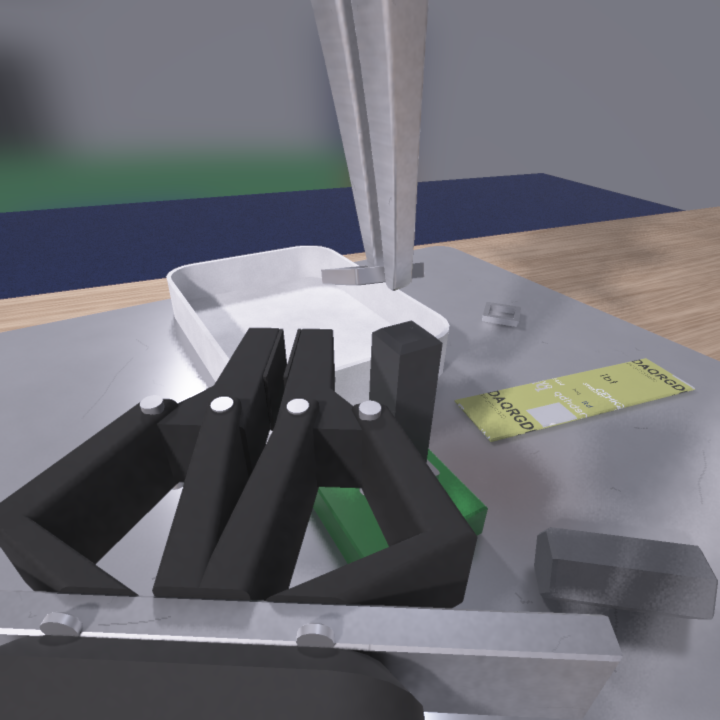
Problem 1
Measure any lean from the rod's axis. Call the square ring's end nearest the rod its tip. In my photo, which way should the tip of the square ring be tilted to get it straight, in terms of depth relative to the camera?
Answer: Away from the camera
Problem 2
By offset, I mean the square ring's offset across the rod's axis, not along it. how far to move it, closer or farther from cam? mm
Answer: closer, 7.4 mm
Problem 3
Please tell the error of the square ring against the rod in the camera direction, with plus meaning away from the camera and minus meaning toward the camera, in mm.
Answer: +7.4 mm
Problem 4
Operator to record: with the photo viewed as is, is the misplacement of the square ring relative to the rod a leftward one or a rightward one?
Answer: Leftward
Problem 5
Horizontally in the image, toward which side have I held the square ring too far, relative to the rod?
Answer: The left.
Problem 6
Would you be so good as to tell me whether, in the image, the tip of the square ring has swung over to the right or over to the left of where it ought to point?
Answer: It has swung 7° over to the right.
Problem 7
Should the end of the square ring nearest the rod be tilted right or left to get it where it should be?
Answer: left
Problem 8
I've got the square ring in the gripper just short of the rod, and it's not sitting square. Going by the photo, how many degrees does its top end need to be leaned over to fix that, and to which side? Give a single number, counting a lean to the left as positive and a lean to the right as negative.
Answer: -7°
